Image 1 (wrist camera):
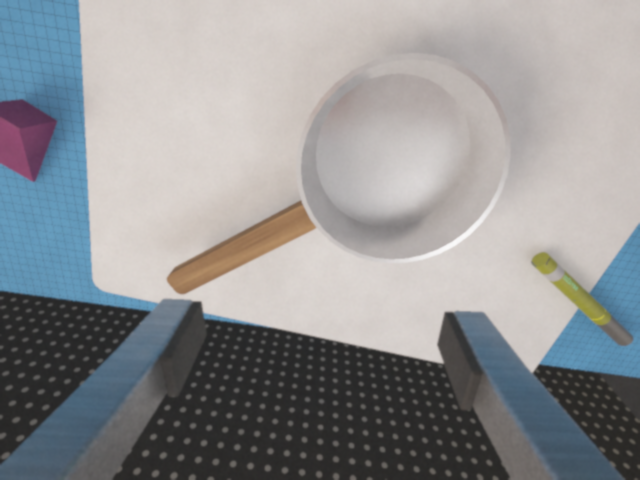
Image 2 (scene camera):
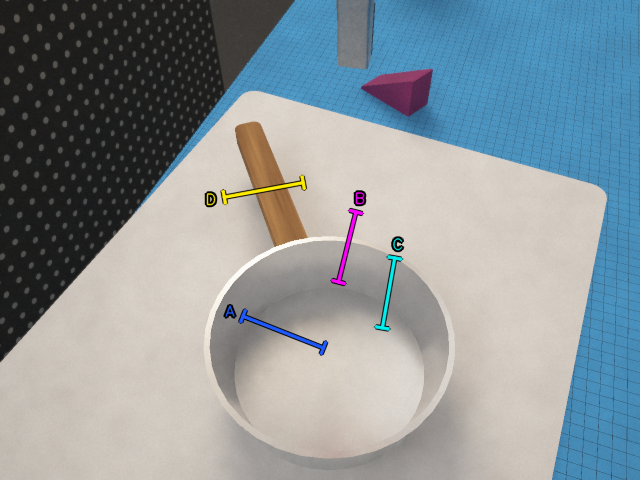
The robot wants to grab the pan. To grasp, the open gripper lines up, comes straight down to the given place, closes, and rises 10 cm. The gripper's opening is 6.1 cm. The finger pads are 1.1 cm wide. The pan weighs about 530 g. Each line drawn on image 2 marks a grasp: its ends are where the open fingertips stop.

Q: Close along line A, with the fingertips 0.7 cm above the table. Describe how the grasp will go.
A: A finger hits the pan on the way in.
